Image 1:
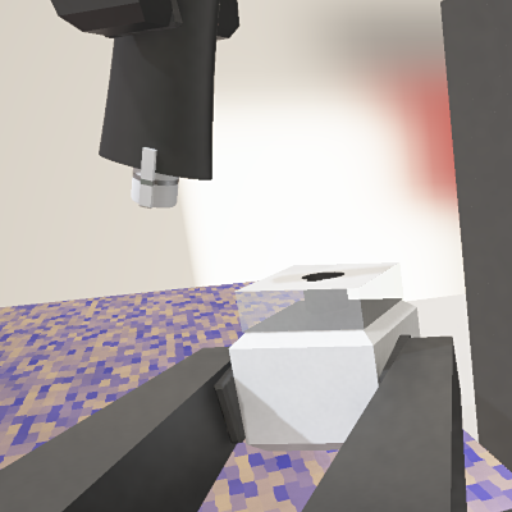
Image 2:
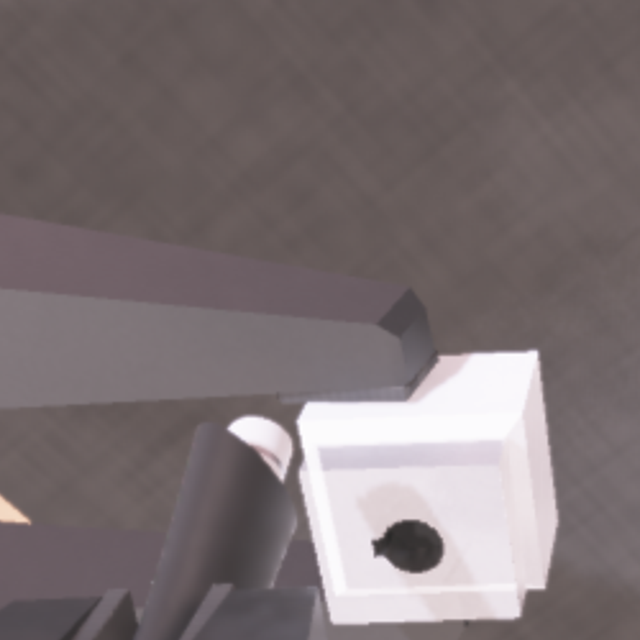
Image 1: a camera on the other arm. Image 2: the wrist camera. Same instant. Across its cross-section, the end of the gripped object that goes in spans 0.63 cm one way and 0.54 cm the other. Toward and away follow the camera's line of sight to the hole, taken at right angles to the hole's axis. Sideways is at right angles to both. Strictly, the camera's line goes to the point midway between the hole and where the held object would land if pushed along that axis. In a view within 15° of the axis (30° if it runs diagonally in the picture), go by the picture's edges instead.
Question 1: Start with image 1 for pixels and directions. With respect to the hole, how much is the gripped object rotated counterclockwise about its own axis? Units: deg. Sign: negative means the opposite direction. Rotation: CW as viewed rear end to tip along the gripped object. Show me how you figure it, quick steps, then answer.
Across its tip, its midline runs from x=132, y=196 to x=175, y=206
Matched to the hole, that would run from x=134, y=195 to x=173, y=207
So it's rolled about 12° counterclockwise
Answer: +12

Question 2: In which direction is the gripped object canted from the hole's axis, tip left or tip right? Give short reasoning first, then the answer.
Tip at x=154, y=201
20 mm back along its center line: x=165, y=49
If it were straight, that would be at x=122, y=43
The difference has a component of 44.3 px right
At about 8.92 px/mm, that's 44.3 / 8.92 = 5.0 mm
Its rear end leans asin(5.0 / 20) = 14° that way, so its tip points left
Answer: left

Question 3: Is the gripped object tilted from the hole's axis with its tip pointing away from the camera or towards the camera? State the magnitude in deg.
away, 13°
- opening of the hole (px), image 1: x=323, y=275
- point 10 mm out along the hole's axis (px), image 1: x=313, y=207
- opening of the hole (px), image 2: x=412, y=546
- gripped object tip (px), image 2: x=261, y=439
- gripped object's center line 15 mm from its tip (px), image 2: x=216, y=574
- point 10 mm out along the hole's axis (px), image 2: x=394, y=601
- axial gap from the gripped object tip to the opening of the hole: 12.4 mm
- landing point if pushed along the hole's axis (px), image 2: x=294, y=377
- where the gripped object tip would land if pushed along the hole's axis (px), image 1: x=172, y=291
